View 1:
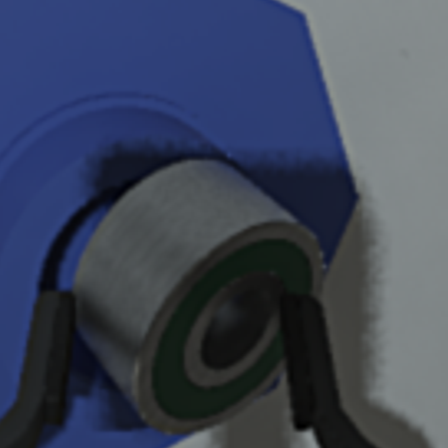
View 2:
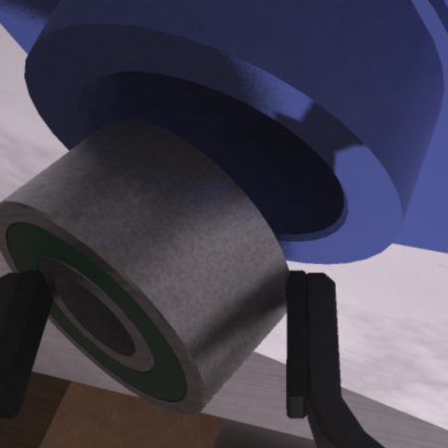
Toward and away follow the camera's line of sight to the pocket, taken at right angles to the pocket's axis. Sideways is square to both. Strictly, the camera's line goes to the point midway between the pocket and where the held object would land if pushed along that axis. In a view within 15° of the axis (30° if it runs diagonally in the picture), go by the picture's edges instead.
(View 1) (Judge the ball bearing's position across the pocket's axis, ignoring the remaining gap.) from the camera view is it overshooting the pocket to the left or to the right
to the right

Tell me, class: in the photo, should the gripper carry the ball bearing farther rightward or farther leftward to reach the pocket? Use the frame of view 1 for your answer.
It should carry it farther leftward.

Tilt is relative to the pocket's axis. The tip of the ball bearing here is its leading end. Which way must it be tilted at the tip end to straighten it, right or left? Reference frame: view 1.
right

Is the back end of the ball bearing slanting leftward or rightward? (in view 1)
It slants rightward.

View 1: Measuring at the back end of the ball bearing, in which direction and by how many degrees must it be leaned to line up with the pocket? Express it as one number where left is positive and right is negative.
+6°

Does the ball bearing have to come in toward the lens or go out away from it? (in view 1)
out

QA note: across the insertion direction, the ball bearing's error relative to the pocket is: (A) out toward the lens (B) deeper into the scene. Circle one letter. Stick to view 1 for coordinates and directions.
A

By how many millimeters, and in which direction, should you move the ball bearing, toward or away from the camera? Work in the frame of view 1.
5.0 mm away from the camera

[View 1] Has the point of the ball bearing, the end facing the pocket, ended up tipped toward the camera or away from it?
Toward the camera
